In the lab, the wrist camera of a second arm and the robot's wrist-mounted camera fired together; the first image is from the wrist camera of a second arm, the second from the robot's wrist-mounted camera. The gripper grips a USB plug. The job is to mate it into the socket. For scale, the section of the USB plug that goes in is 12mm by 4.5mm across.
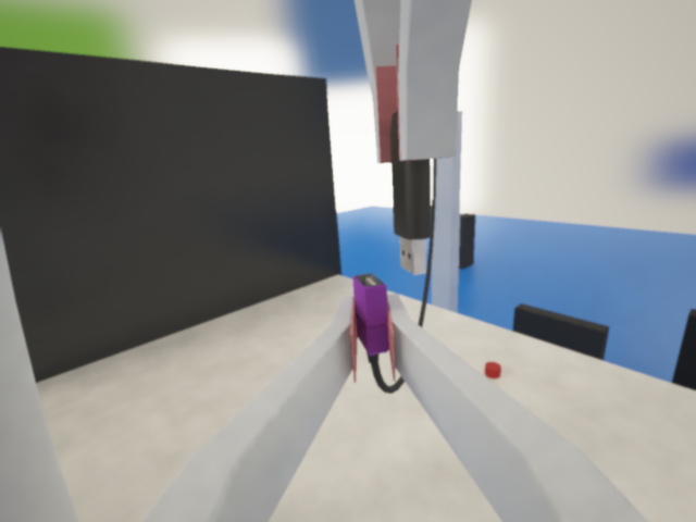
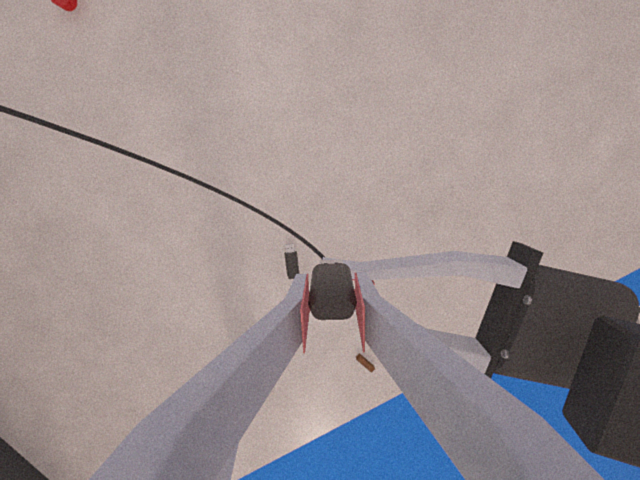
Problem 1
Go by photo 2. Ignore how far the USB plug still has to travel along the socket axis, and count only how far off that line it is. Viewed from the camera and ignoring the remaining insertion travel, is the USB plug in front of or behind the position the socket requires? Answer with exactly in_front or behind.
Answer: in_front

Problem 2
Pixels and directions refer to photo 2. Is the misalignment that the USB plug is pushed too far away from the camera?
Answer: No

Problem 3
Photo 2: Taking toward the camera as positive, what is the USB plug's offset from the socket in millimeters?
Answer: 16.5 mm

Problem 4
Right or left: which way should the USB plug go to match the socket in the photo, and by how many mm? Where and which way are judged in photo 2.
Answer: Right, 1.5 mm

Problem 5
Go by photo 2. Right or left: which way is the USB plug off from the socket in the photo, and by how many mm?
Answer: Left, 1.5 mm

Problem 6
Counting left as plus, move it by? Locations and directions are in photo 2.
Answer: -1.5 mm
